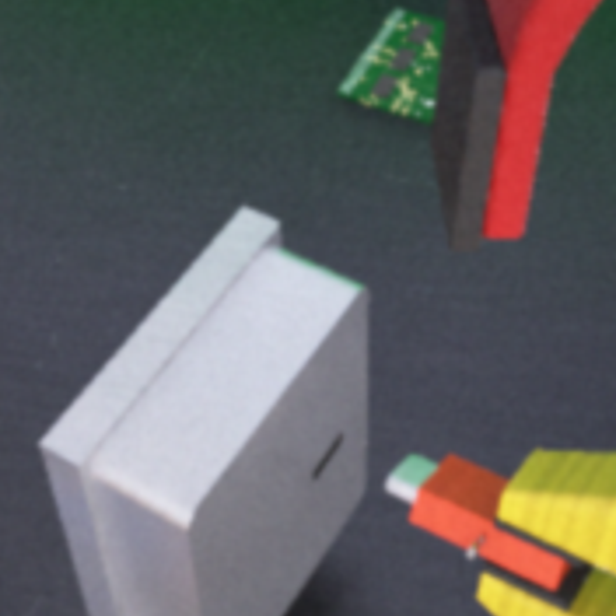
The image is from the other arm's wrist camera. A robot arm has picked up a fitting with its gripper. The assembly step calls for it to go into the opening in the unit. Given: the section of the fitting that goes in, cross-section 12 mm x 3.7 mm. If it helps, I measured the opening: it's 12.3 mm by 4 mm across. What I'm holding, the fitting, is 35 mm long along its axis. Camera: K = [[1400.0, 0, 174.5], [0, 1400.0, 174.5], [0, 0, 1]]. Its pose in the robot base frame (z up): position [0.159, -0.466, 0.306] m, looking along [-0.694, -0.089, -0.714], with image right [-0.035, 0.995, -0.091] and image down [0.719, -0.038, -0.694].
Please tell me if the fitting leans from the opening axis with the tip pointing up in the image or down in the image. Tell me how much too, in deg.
down, 2°
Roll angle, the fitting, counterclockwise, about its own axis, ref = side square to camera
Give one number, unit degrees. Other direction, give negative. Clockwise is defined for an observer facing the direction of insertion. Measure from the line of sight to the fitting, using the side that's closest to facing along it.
34
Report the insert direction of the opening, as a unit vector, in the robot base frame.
[-0.55, -0.84, 0.00]
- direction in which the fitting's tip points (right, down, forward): [-0.82, -0.32, 0.46]
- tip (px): [399, 471]
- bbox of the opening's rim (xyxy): [312, 432, 343, 480]
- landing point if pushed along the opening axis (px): [325, 434]
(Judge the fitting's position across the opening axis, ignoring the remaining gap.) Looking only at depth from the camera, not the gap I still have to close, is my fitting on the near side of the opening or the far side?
It's on the near side.
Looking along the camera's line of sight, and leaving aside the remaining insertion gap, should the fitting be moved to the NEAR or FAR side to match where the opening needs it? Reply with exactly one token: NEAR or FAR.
FAR
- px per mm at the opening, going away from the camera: 1.4
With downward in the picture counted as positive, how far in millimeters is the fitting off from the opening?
-3.7 mm
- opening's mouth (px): [328, 456]
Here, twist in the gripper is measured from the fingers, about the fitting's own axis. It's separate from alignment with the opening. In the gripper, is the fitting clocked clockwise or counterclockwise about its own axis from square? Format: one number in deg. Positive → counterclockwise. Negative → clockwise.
-4
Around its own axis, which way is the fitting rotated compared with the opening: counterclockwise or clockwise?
clockwise
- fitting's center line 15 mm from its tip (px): [470, 505]
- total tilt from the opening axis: 2°
